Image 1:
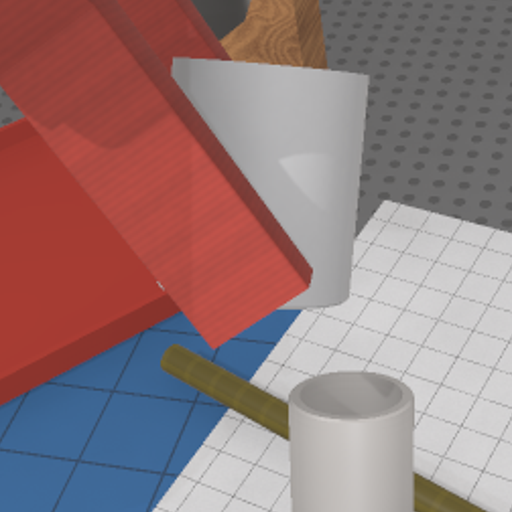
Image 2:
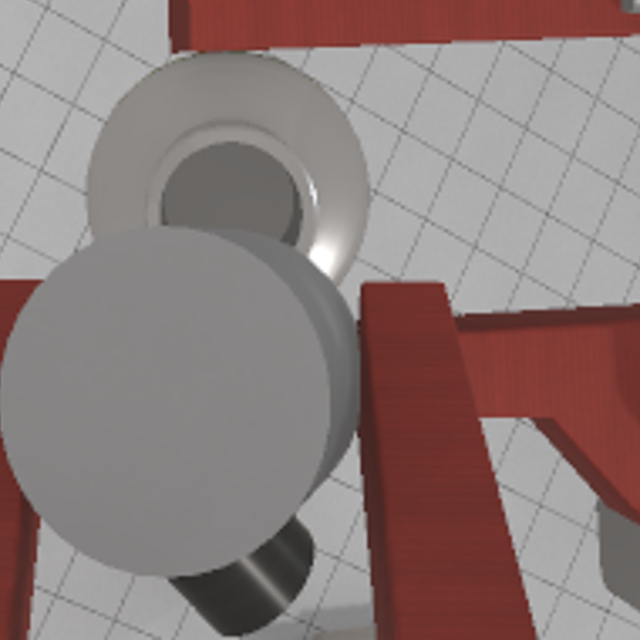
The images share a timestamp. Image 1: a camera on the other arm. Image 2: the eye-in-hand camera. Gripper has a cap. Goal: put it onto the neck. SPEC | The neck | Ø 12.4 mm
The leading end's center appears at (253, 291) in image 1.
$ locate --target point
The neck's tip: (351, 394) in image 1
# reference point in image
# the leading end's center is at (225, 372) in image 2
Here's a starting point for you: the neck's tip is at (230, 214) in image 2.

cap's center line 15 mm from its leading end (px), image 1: (266, 136)
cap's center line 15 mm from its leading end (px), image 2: (183, 389)
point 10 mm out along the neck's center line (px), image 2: (232, 226)
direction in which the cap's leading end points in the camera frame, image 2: [0.18, 0.20, 0.96]
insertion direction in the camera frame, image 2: [0.01, 0.11, 0.99]
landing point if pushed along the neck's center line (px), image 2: (223, 348)
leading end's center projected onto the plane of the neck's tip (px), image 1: (257, 391)
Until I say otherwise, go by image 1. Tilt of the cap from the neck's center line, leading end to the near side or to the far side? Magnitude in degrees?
9.3° to the near side
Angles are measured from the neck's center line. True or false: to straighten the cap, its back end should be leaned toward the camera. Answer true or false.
true
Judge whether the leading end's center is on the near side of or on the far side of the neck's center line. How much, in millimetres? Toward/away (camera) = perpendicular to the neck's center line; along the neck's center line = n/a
1 mm to the far side
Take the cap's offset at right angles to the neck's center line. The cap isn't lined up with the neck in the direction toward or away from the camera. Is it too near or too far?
Too far
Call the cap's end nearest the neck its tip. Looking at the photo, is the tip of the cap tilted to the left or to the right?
To the left.
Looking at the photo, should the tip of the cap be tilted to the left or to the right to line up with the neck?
To the right.
